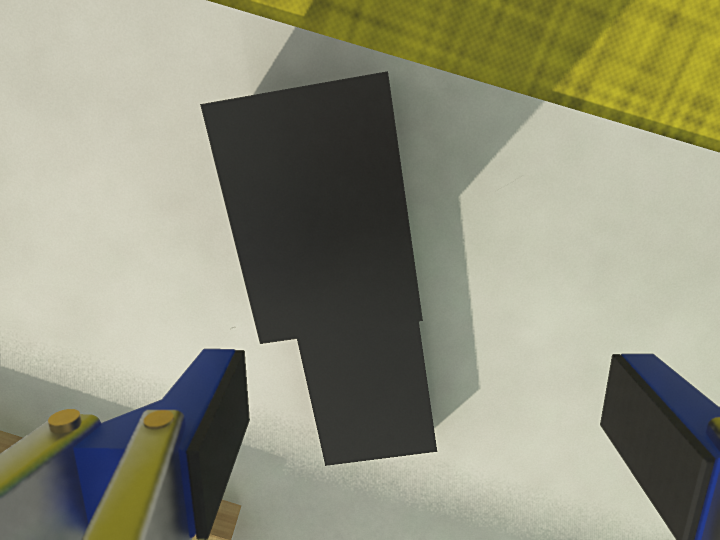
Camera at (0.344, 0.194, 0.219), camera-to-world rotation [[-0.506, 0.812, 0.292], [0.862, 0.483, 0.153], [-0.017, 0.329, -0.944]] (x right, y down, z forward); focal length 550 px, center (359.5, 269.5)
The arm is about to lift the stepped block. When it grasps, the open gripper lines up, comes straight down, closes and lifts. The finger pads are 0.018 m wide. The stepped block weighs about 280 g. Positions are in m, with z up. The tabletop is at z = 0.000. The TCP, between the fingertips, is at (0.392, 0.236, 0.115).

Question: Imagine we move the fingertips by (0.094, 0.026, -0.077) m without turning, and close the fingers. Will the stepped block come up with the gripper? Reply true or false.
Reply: false

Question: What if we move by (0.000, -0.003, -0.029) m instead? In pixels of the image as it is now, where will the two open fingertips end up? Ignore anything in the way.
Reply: (260, 323) and (551, 326)

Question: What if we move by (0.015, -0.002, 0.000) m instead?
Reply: (210, 433) and (554, 437)

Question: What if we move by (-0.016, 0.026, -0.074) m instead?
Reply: (380, 270) and (606, 272)

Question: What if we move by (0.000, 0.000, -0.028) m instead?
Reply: (269, 330) and (562, 333)

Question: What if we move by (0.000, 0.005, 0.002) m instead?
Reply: (266, 400) and (626, 404)

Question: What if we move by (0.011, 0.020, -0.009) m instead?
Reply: (309, 435) and (627, 439)

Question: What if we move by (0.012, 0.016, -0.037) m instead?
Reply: (305, 376) and (571, 379)

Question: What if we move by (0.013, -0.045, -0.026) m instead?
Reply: (87, 291) and (389, 294)
